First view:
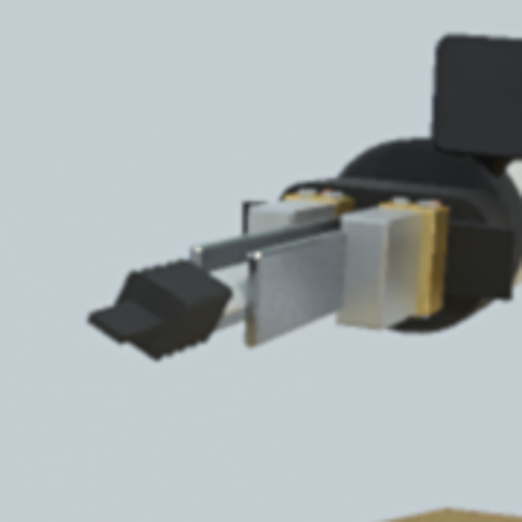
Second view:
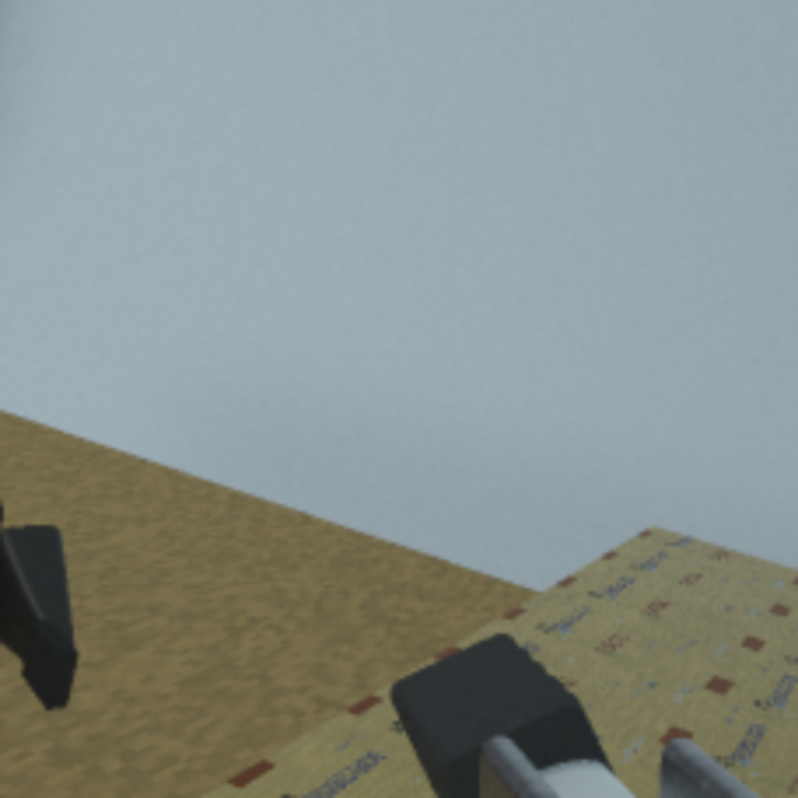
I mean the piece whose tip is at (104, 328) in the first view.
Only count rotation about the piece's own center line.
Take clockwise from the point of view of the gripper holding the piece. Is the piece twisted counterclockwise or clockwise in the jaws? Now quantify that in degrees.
counterclockwise, 26°
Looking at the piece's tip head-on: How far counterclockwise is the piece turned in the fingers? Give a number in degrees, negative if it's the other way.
-26
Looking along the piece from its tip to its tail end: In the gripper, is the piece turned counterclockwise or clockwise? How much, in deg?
clockwise, 26°
